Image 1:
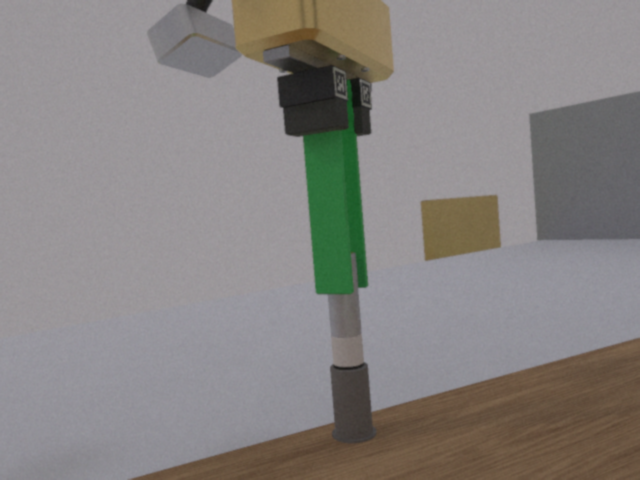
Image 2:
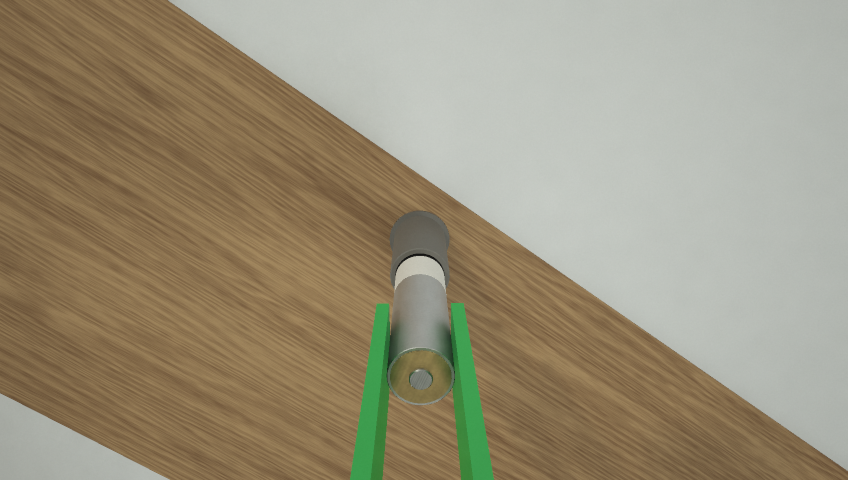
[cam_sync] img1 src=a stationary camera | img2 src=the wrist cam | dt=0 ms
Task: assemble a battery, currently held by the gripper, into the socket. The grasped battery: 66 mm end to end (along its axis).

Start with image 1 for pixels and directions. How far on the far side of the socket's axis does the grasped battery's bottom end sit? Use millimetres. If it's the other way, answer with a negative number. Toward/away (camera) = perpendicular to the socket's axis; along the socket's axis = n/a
0.0
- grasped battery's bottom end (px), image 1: [348, 362]
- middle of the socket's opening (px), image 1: [348, 365]
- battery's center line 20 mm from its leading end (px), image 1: [345, 329]
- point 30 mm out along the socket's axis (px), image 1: [344, 315]
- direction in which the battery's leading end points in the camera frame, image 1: [0.08, 1.00, 0.04]
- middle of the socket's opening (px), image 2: [419, 276]
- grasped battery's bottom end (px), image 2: [419, 278]
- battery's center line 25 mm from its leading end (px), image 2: [420, 308]
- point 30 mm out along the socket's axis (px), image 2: [420, 313]
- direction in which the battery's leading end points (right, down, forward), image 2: [0.01, -0.35, 0.94]
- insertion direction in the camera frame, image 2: [0.01, -0.35, 0.94]
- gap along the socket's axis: 1.7 mm
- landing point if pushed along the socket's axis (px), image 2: [419, 276]
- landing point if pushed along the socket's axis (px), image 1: [348, 365]
